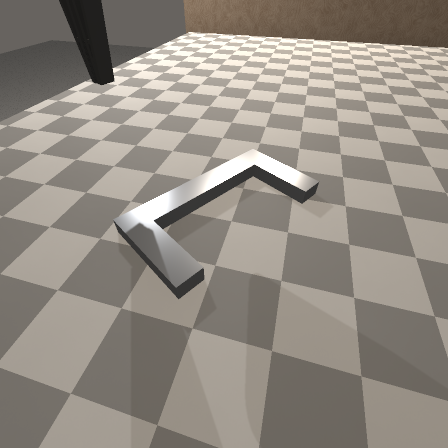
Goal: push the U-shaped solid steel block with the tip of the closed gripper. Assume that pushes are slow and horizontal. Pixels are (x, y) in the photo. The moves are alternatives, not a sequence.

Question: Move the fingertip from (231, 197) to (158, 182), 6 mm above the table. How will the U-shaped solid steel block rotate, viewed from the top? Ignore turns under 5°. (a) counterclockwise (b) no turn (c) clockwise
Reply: a

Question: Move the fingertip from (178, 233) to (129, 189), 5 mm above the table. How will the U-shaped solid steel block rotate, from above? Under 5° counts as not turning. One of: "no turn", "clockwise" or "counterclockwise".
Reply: clockwise

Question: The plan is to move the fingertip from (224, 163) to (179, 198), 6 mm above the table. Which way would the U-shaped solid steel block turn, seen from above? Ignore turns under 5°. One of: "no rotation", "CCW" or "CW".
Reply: no rotation

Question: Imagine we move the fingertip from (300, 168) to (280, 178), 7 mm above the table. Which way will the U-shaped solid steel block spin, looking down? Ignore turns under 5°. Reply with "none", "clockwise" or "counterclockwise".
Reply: none
